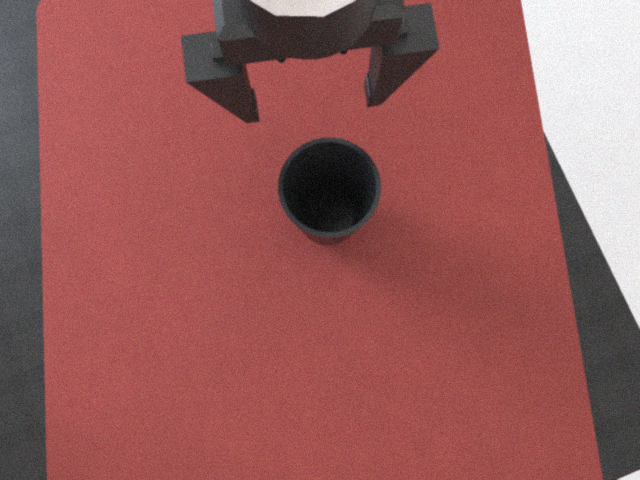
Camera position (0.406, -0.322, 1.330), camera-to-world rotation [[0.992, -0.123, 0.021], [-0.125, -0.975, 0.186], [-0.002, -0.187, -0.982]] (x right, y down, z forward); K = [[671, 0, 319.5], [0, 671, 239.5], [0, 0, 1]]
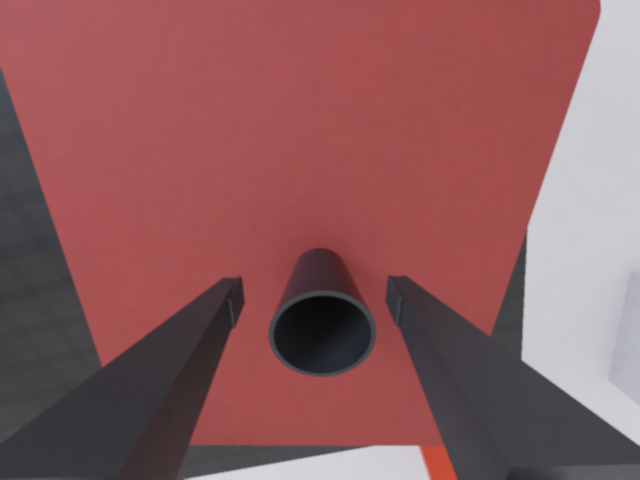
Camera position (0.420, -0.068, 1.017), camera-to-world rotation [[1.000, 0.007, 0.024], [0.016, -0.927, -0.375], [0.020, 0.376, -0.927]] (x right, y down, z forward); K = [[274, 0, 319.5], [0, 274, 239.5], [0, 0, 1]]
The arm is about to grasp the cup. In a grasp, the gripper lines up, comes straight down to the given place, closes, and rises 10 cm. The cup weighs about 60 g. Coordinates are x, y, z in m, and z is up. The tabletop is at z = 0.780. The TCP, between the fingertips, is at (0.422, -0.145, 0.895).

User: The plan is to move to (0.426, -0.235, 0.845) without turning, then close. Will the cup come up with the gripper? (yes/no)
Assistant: no

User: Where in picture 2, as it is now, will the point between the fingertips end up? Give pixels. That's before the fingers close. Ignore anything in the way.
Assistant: (318, 350)
